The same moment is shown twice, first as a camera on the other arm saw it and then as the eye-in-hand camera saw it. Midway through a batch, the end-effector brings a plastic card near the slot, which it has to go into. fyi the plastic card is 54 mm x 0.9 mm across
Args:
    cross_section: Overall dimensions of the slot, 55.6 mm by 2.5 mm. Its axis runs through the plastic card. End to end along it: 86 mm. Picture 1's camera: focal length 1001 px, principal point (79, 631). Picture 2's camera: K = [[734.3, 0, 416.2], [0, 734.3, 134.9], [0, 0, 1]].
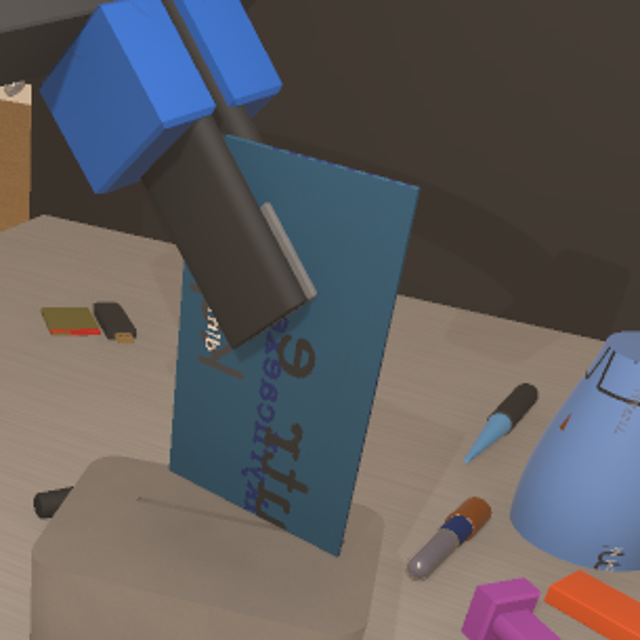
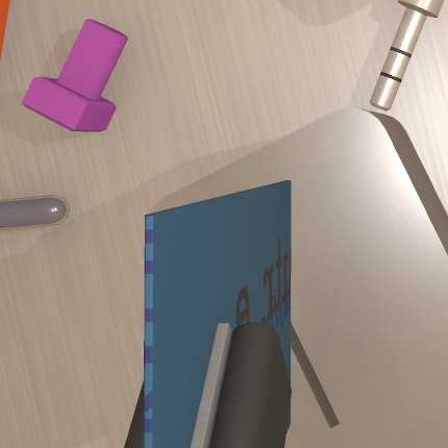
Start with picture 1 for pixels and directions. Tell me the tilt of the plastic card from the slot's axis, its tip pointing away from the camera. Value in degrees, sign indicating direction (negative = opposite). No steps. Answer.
5

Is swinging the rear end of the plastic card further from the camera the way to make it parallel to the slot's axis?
yes

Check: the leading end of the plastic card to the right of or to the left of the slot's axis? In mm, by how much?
right, 2.3 mm

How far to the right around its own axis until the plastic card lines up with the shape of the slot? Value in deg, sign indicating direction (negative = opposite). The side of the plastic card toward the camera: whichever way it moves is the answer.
26

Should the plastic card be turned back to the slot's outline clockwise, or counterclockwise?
counterclockwise

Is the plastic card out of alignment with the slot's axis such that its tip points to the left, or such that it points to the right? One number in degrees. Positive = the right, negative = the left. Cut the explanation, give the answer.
2

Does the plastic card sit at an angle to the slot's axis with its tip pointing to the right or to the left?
right

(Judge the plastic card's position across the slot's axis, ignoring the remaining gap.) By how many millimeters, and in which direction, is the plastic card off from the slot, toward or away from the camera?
5.3 mm toward the camera
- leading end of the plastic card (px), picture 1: (249, 511)
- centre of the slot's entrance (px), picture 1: (238, 520)
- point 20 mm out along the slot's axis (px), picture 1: (250, 452)
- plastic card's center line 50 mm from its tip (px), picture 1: (275, 326)
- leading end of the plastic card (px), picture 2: (289, 301)
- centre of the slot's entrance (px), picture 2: (282, 316)
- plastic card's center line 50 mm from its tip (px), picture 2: (232, 369)
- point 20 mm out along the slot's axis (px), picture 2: (255, 340)
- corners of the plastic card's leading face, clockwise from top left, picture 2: (287, 186), (291, 186), (290, 418), (286, 418)
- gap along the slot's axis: 6.1 mm
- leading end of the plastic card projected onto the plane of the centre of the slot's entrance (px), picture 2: (295, 295)
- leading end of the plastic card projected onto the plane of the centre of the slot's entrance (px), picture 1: (246, 531)
